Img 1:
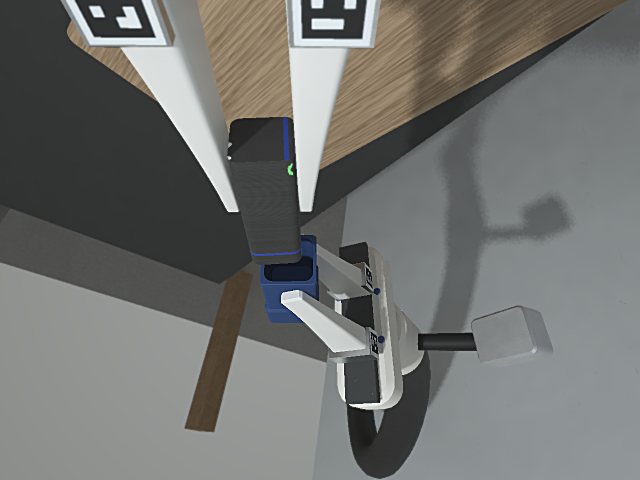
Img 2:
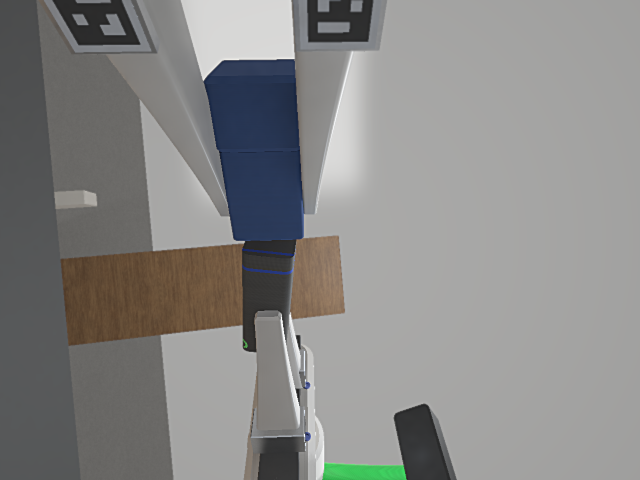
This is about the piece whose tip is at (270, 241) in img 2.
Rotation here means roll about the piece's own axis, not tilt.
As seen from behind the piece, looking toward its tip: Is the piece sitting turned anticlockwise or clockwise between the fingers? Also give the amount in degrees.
3° anticlockwise

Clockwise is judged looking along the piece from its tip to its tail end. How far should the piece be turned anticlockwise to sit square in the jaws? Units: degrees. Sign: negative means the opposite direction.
3

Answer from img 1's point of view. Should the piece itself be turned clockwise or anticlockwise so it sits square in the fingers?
clockwise
